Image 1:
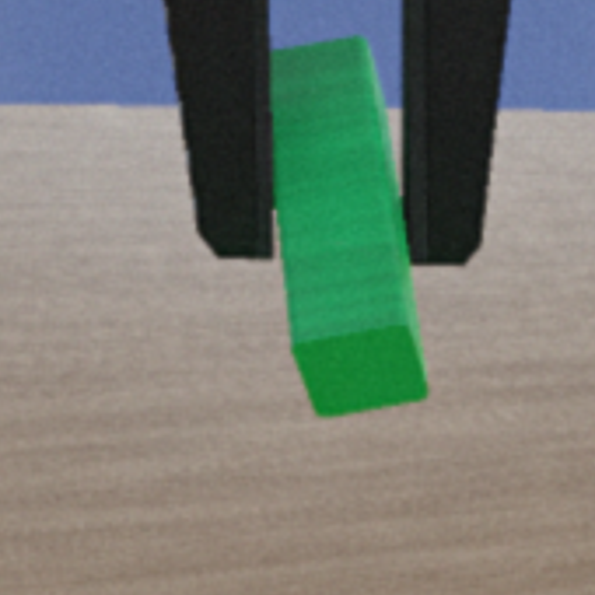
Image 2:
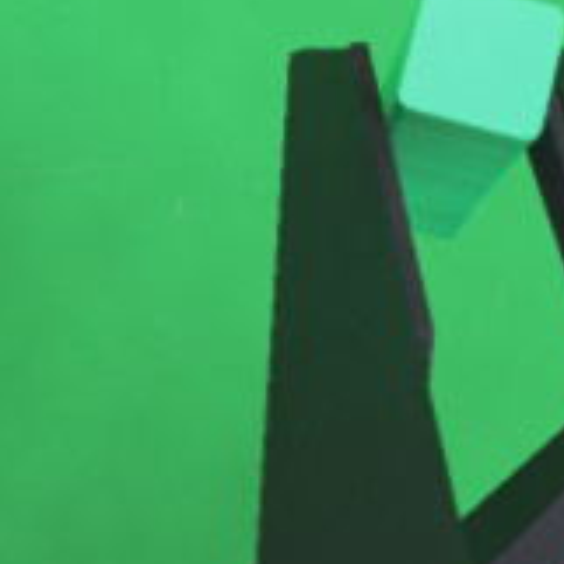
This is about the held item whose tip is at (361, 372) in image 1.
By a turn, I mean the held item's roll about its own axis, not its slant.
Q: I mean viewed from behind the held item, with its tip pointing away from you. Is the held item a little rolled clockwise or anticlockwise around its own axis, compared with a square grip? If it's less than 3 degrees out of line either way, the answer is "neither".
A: clockwise
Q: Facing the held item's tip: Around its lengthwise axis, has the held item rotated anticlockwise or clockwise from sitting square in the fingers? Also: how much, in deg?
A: 16 degrees anticlockwise
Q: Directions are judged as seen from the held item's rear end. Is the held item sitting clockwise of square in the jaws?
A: yes
